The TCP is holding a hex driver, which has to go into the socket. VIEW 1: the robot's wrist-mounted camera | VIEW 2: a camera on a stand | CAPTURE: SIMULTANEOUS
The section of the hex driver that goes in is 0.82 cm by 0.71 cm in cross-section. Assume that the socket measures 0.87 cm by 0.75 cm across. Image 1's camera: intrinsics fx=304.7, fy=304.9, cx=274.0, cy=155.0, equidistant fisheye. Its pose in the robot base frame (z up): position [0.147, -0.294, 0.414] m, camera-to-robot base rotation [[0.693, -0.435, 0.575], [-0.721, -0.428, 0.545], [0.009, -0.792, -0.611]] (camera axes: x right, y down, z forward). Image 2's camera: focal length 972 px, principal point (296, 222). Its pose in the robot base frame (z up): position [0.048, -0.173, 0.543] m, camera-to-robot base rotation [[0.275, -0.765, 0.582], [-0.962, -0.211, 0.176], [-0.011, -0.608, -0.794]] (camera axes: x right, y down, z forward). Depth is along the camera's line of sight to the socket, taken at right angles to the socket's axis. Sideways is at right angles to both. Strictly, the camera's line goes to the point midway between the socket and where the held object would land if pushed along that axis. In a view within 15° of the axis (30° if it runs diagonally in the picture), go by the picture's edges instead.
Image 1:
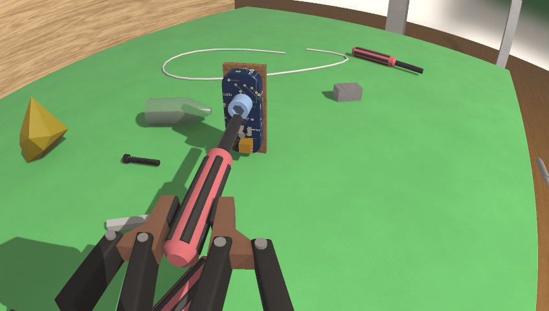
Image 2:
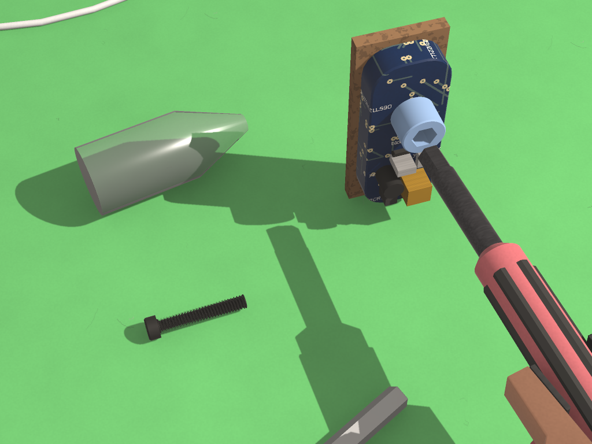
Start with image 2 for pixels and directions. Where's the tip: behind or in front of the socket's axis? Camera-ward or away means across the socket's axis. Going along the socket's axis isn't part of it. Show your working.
Image 2: tip at (428, 153), socket at (424, 137)
Image 1: tip at (237, 118), socket at (237, 110)
Let g be the gap along the axis, d the offset away from image 2's camera, and s the offset to the right in image 2
s ≈ -1.2 mm
In image 2 it looks 5.1 mm out along the axis: 0.8 g + 0.6 d = 5.1
In image 1 it looks 2.5 mm across the axis (right is positive): 0.8 d + 0.61 s = 2.5
Solving: g = 3.3 mm, d = 4.0 mm
So: Behind
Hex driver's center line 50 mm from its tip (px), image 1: (217, 163)
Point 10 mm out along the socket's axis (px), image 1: (233, 118)
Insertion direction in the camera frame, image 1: [0.19, -0.60, 0.78]
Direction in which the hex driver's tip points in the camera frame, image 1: [0.12, -0.58, 0.80]
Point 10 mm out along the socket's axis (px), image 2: (436, 160)
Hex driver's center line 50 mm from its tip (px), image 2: (504, 271)
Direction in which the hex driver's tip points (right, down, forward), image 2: [-0.36, -0.72, 0.59]
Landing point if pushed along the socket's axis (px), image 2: (424, 145)
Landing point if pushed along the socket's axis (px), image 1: (238, 116)
